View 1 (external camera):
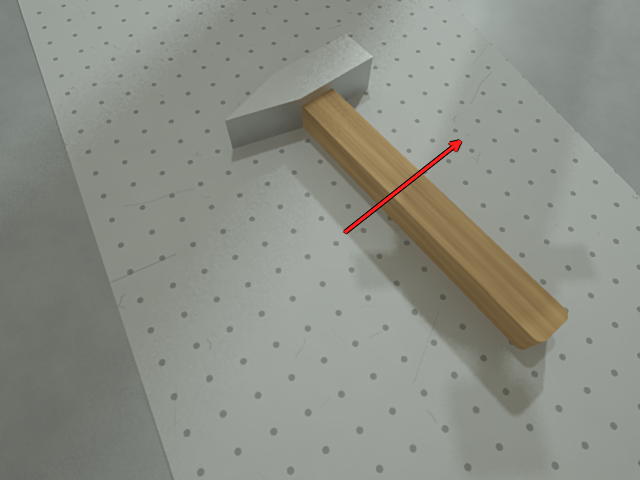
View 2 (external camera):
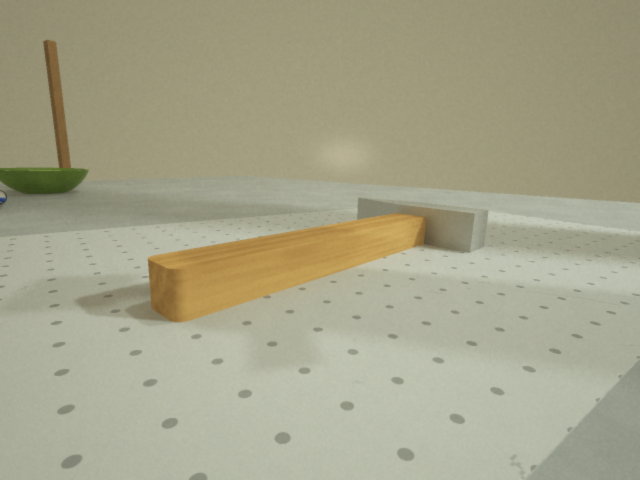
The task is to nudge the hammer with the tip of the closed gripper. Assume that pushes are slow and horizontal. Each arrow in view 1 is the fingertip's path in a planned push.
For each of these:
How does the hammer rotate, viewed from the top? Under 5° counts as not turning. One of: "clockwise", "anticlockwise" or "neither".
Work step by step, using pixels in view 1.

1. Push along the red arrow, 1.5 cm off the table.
Center of mass: (319, 100)
Path: (345, 231) to (459, 141)
Looking along the push, its line passes 8.1 cm right of the center of mass.
Pushing on the right turns it counterclockwise.
Answer: anticlockwise
